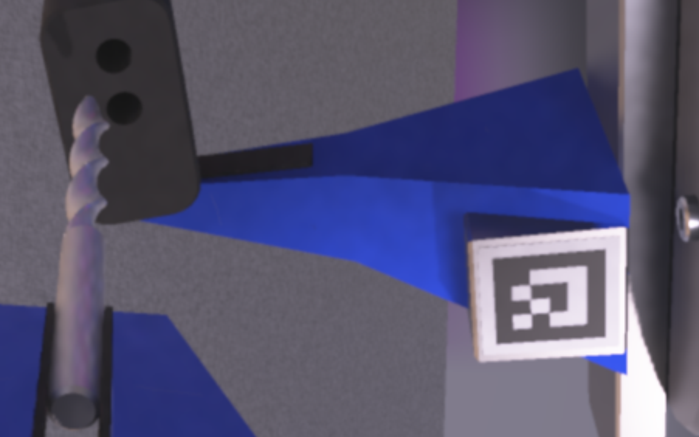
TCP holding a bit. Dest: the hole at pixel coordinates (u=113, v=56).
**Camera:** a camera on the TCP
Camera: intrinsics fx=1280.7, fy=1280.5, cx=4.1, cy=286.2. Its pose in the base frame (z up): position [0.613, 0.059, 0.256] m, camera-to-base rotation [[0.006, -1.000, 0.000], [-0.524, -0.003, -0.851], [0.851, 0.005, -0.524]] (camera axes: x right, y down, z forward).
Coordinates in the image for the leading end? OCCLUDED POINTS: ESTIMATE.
[92, 111]

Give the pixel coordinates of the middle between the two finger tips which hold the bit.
[78, 334]

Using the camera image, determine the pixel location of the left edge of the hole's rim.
[95, 56]

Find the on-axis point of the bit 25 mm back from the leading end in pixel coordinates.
[86, 206]

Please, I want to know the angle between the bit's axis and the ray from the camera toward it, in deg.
21

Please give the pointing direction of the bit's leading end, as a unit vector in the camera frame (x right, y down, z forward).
[0.08, -0.48, 0.87]

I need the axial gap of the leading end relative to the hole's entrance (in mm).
7

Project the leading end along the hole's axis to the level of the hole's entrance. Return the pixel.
[92, 87]

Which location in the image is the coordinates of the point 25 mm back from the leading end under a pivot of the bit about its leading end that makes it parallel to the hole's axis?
[90, 214]

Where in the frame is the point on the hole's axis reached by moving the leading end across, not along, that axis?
[114, 79]

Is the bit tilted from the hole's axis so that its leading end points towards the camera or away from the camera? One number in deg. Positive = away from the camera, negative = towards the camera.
2

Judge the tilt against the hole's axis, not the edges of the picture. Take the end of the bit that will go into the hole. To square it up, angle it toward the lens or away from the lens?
Toward the lens

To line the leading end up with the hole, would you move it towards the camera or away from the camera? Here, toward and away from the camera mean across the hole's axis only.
Towards

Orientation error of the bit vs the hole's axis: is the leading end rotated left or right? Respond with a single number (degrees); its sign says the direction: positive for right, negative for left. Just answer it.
1

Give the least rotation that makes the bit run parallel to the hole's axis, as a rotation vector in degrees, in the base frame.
[1, 0, 2]

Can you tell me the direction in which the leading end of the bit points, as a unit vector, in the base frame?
[0.48, -0.78, -0.39]

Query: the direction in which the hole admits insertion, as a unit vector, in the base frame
[0.51, -0.76, -0.40]
